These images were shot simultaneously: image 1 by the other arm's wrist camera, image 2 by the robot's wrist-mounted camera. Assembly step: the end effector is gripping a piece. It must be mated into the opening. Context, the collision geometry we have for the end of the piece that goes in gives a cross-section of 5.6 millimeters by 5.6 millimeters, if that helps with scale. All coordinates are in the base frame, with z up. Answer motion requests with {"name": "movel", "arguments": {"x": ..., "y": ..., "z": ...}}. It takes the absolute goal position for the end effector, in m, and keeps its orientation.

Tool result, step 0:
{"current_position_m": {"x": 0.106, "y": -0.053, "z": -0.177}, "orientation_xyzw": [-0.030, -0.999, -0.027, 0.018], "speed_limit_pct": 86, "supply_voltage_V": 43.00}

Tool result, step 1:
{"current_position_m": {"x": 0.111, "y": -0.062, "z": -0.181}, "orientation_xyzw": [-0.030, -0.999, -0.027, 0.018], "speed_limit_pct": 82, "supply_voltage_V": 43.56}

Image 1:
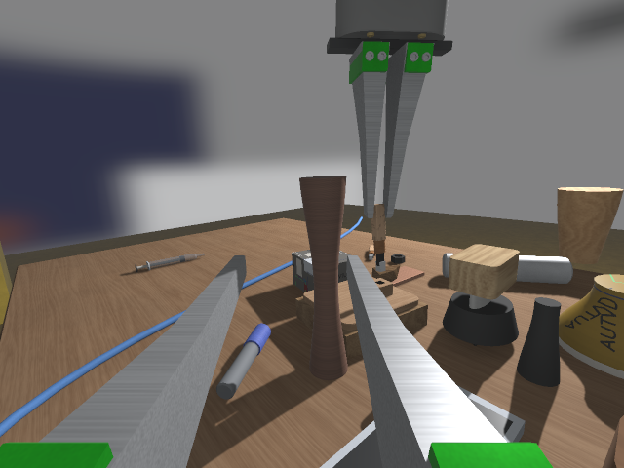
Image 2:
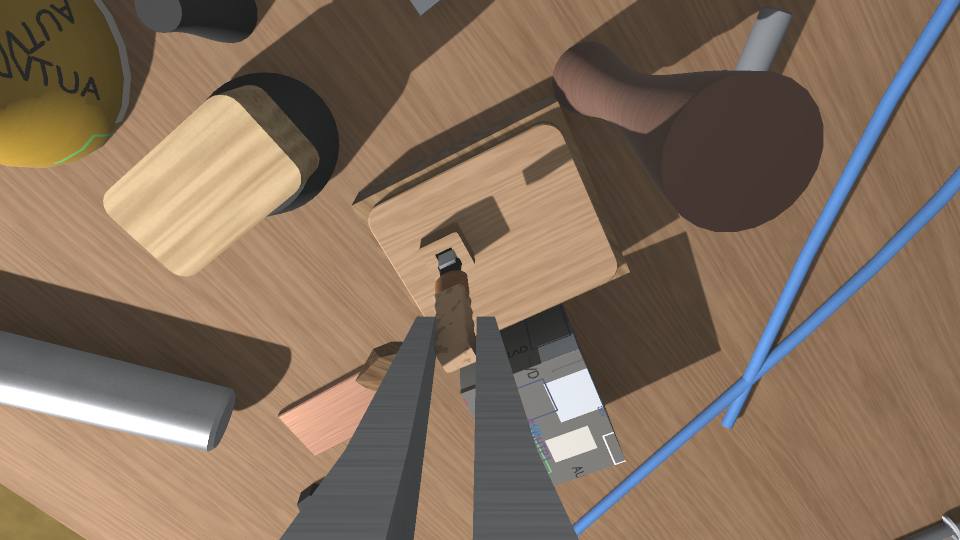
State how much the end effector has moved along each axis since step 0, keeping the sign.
{"x": 0.005, "y": -0.009, "z": -0.004}
